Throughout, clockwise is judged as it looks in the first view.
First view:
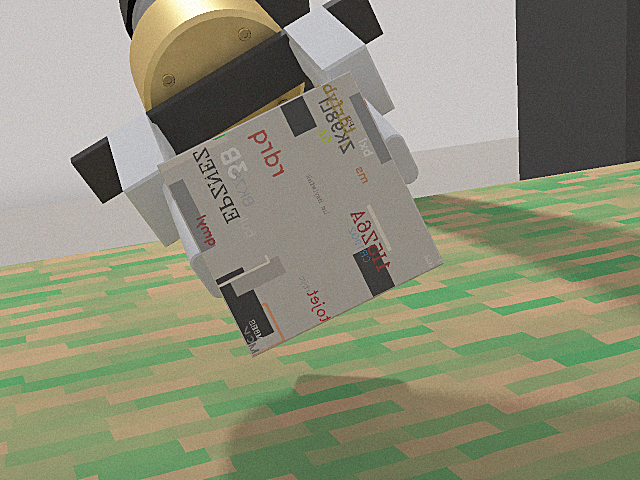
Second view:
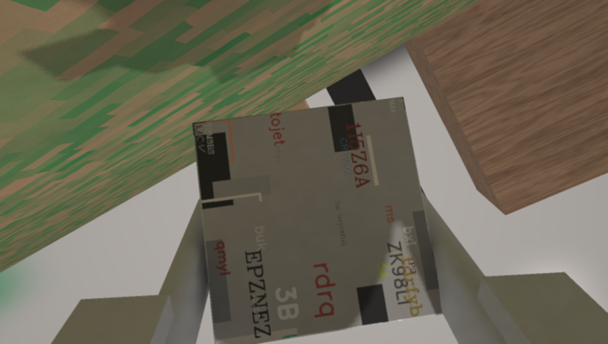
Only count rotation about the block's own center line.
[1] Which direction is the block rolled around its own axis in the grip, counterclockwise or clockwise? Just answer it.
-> clockwise
